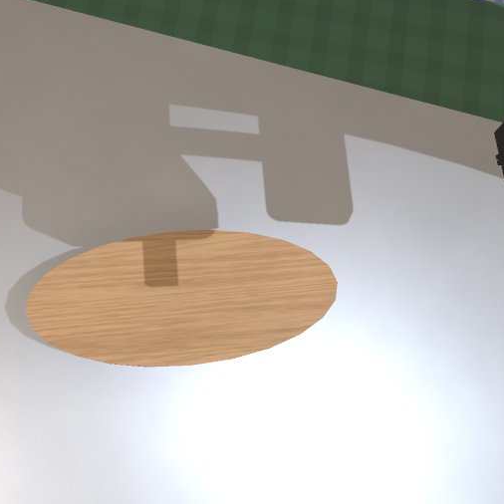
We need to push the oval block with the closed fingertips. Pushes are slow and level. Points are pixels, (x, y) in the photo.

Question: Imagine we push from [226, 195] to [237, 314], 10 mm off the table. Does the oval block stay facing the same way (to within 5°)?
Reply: No
